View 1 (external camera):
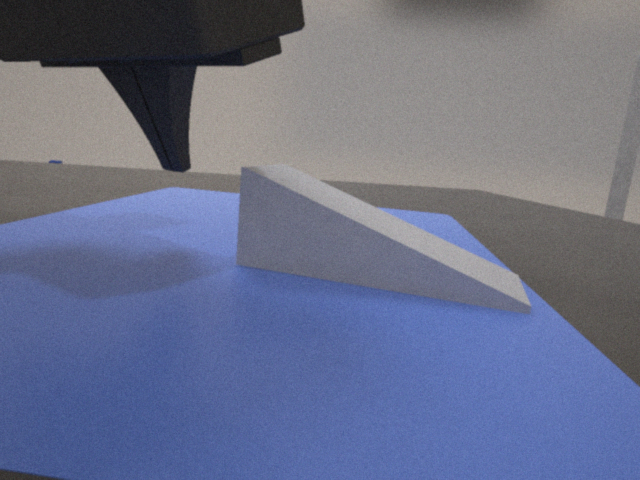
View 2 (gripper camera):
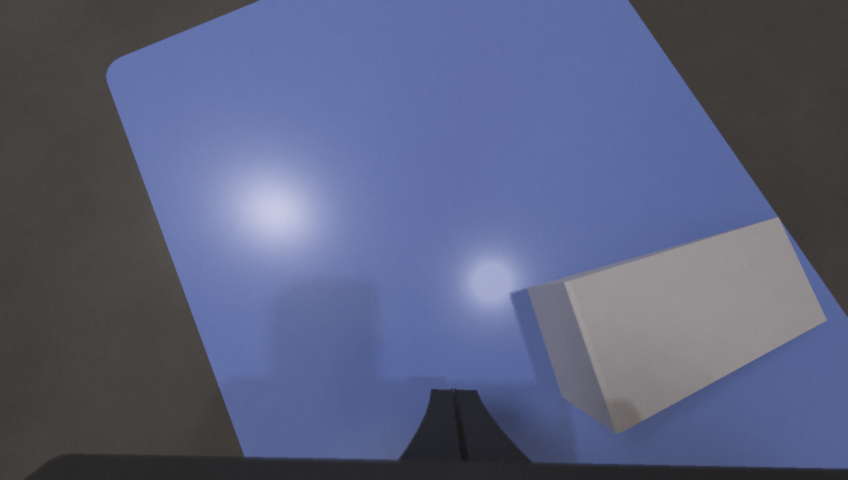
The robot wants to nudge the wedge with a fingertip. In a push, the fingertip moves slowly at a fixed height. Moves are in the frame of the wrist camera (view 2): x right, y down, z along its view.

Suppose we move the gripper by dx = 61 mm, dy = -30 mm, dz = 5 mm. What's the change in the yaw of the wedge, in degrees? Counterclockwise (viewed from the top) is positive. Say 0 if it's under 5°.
-10

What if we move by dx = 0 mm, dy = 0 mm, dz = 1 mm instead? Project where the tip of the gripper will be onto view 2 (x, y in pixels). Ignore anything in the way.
(453, 393)

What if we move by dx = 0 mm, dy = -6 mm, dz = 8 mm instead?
(451, 367)

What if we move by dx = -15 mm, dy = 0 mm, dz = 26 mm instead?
(410, 366)

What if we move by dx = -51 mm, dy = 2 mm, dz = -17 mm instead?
(268, 430)

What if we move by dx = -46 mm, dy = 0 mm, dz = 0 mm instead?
(308, 395)

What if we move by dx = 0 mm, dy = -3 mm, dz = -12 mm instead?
(456, 403)
